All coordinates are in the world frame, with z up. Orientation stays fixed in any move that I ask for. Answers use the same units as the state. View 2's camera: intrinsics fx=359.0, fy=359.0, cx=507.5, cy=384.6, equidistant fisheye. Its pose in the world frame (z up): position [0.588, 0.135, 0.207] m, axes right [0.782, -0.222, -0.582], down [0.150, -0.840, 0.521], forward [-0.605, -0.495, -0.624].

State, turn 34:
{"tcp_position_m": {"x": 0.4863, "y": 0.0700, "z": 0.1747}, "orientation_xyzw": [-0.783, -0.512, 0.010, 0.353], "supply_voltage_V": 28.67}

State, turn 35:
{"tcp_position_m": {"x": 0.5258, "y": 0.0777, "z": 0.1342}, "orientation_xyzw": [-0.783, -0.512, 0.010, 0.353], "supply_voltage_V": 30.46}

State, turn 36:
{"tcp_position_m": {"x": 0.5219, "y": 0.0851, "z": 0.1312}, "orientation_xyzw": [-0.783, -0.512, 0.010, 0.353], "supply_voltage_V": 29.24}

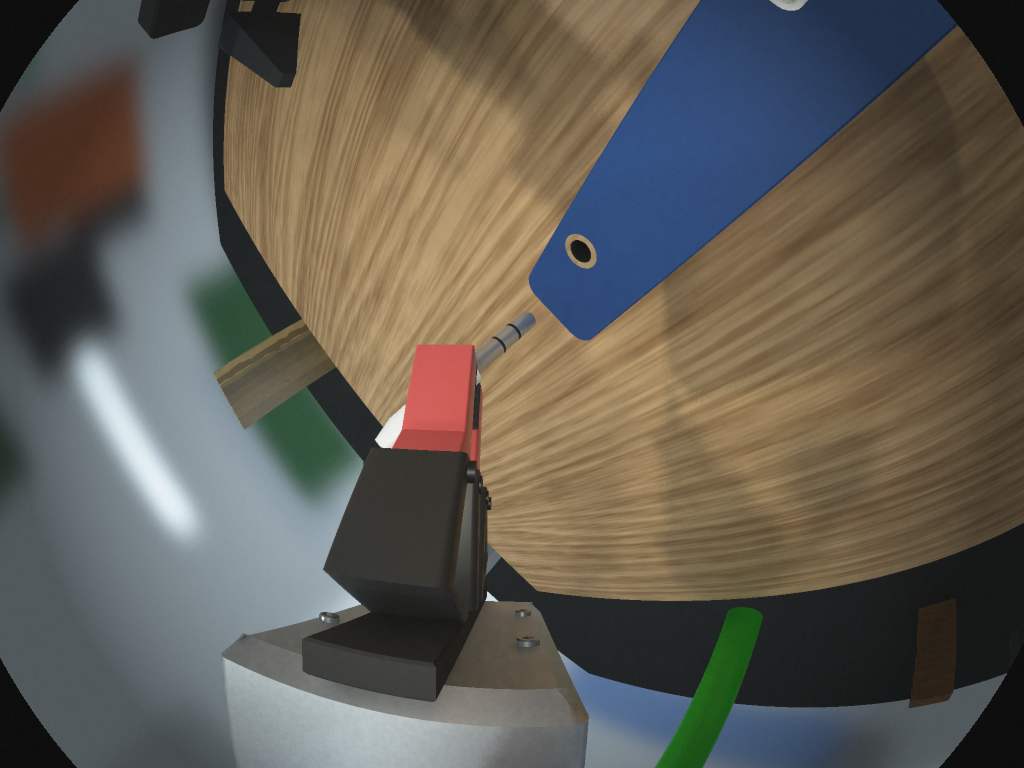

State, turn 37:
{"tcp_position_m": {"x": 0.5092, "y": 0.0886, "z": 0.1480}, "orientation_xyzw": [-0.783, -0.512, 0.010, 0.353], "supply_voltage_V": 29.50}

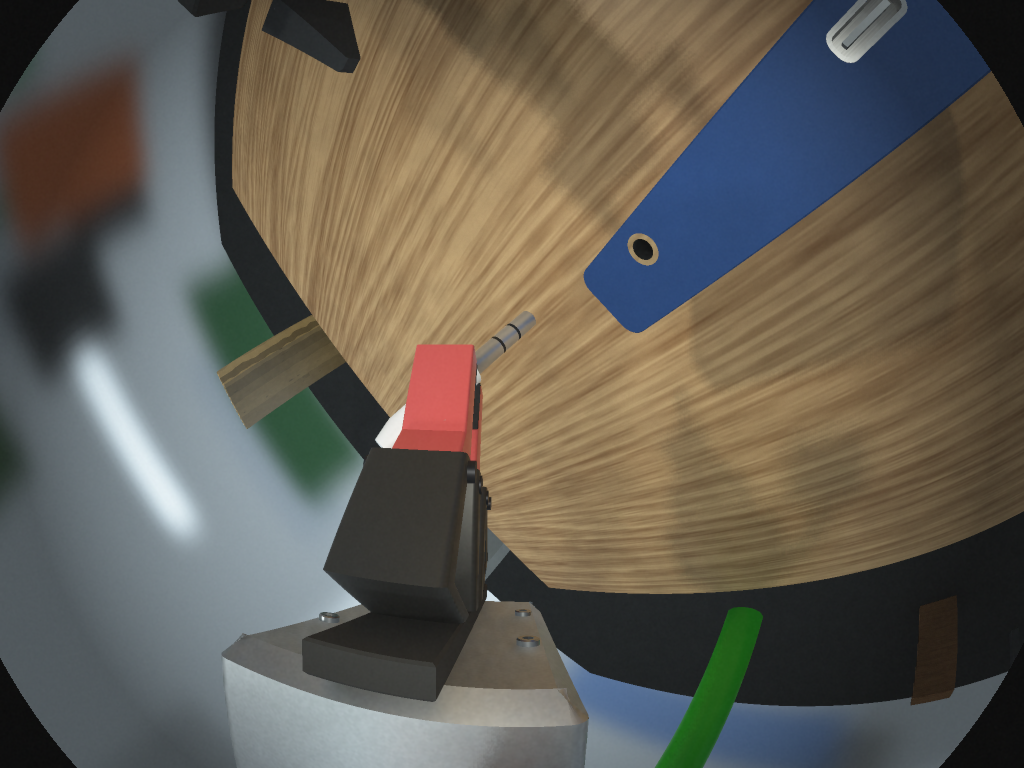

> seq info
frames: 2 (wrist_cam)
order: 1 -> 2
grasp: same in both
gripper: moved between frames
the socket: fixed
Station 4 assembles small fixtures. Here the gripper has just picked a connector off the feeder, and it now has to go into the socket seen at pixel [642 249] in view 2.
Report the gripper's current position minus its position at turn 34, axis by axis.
{"x": 0.0229, "y": 0.0186, "z": -0.0267}
